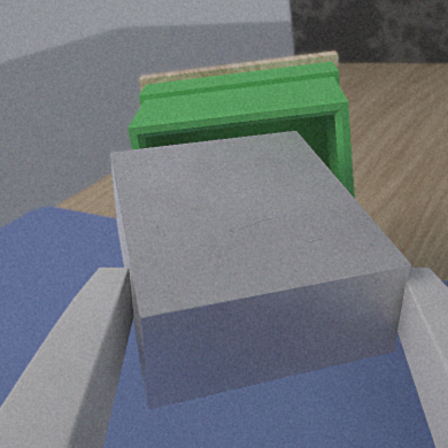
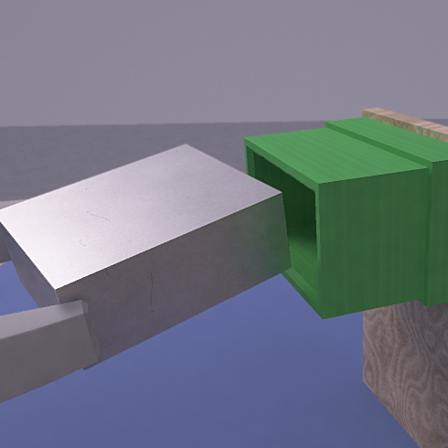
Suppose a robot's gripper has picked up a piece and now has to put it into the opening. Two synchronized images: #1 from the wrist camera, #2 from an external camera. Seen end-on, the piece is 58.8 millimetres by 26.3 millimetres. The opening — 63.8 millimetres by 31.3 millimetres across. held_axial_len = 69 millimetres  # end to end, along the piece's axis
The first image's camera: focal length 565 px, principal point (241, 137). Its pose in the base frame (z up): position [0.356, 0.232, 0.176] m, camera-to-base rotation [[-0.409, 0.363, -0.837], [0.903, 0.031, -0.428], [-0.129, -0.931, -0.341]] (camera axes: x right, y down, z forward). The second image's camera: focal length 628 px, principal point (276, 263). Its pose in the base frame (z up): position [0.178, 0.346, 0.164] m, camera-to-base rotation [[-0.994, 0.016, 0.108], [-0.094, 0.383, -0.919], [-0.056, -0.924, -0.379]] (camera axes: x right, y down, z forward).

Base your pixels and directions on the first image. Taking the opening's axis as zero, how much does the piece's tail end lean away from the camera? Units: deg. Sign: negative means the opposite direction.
5

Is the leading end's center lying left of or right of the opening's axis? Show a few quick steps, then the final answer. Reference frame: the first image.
Leading end at (207, 177), opening at (244, 171)
Gap along the axis ≈ 11.2 mm
Pushed straight in, it lands at (209, 163)
Its miss has a component of 35.6 px left
Scale that way ≈ 2.95 px/mm
Offset = 35.6 / 2.95 = 12.1 mm
Final answer: left

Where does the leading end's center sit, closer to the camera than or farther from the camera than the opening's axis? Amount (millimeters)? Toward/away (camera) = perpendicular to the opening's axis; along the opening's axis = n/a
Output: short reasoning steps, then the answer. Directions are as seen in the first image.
The first image: leading end at (207, 177), opening at (244, 171)
The second image: leading end at (235, 201), opening at (278, 217)
Let g be the gap along the axis, d the offset away from the first image's camera, and s the offset to the right in the first image
s ≈ -12.0 mm
In the first image it looks 2.1 mm out along the axis: 0.4 g + 0.91 d + 0.07 s = 2.1
In the second image it looks 13.4 mm out along the axis: 0.96 g + 0.15 d - 0.25 s = 13.4
Solving: g = 11.1 mm, d = -1.6 mm
Final answer: closer, 1.6 mm

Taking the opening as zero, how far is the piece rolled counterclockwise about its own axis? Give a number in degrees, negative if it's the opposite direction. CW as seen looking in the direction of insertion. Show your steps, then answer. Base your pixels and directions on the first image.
Across its leading end, its midline runs from (113, 190) to (293, 165)
Matched to the opening, that would run from (115, 200) to (293, 156)
So it's rolled about 7° clockwise
Final answer: -7

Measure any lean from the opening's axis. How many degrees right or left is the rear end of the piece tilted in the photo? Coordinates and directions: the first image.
17° right.

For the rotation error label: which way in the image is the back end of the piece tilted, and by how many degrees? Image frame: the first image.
Right, 17°
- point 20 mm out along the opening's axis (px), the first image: (244, 197)
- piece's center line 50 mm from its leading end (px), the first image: (254, 278)
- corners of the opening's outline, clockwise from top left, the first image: (143, 139), (335, 116), (342, 201), (160, 222)
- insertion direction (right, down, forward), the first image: [0.01, -0.34, 0.94]
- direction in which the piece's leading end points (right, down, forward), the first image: [-0.28, -0.43, 0.86]
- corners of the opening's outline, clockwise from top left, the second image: (248, 152), (312, 195), (316, 299), (254, 233)
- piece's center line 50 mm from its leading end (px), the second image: (96, 259)
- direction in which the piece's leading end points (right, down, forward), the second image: [0.81, -0.39, 0.44]
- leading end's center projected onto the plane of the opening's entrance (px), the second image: (267, 196)

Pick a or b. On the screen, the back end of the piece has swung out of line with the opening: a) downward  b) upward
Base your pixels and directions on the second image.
a
